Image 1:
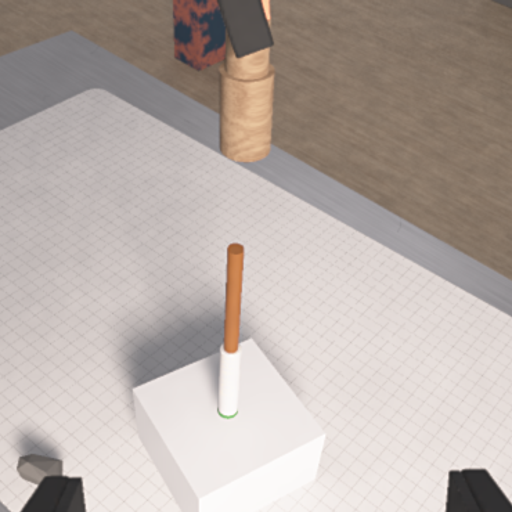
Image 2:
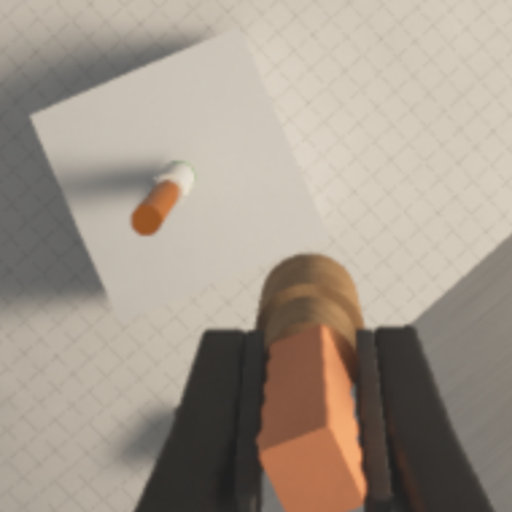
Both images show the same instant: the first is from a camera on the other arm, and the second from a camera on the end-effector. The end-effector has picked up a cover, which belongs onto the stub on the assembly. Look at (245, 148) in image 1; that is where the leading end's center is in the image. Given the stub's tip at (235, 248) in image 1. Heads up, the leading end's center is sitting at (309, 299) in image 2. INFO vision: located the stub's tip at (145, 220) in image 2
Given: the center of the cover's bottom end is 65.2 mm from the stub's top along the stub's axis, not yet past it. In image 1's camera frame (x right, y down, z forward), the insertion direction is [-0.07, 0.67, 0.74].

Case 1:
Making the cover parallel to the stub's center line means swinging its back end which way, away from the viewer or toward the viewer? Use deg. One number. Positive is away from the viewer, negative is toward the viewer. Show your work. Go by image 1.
If it were straight, the cover would be seen about 56° from end-on
It's seen about 59° from end-on
Its back end leans 59 - 56 = 3° away from the viewer, so its leading end points toward the viewer
Answer: -3
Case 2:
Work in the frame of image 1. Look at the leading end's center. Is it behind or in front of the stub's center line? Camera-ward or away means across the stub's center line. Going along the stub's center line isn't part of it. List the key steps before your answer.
Leading end at (245, 148), stub at (235, 248)
Gap along the axis ≈ 65.2 mm
Pushed straight on, it lands at (236, 306)
Its miss has a component of 57.8 px toward the viewer
Scale that way ≈ 1.91 px/mm
Offset = 57.8 / 1.91 = 30.3 mm
Answer: In front
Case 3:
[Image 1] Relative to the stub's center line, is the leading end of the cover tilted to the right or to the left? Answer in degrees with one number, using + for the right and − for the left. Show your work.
Leading end at (245, 148)
20 mm back along its center line: (246, 81)
If it were straight, that would be at (248, 83)
The difference has a component of 2.1 px to the left
At about 3.82 px/mm, that's 2.1 / 3.82 = 0.5 mm
Its back end leans asin(0.5 / 20) = 1° that way, so its leading end points to the right
Answer: 1
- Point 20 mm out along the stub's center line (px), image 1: (237, 207)
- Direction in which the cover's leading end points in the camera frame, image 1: [-0.05, 0.71, 0.71]
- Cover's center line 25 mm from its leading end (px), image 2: (309, 341)
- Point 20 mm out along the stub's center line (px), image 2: (136, 233)
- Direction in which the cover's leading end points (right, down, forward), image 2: [-0.01, -0.03, 1.00]
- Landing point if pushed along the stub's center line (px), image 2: (291, 238)
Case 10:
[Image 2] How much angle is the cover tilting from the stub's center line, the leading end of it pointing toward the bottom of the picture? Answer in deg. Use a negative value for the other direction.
-1
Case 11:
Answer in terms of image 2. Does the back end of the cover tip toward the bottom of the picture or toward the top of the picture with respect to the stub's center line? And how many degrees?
1° down
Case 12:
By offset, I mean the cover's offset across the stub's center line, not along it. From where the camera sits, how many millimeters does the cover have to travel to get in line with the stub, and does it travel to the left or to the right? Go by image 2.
30.1 mm, to the left
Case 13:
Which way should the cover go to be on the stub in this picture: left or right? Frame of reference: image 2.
left
